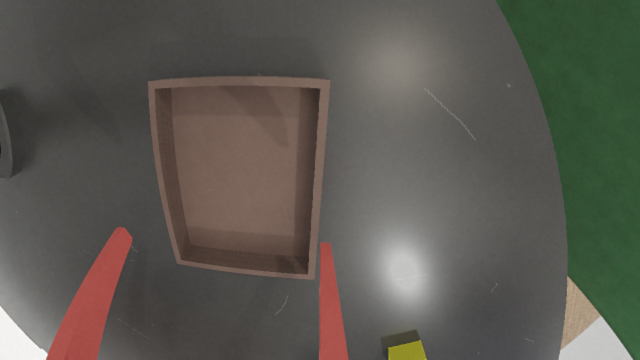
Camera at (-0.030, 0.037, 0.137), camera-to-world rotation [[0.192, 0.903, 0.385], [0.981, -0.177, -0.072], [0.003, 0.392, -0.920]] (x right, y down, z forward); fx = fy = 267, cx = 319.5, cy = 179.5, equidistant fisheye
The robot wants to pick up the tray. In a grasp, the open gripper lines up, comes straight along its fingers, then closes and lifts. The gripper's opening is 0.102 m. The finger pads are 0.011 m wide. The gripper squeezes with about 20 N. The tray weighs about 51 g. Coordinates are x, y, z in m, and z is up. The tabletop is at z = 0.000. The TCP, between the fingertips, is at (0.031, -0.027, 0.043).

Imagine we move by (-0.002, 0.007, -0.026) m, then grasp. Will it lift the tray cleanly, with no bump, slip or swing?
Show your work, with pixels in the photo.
Open fingertips: (158, 204) and (332, 211)
Their height above the table: 0.016 m
Way in: clear.
The fingers overlap it by 0.006 m from their tips.
Width at the pads: 0.089 m
Once gripped, the pads press on it head-on.
Weight: about 51 g
Center of mass: (239, 180)
The pads can hold that.
Answer: Yes
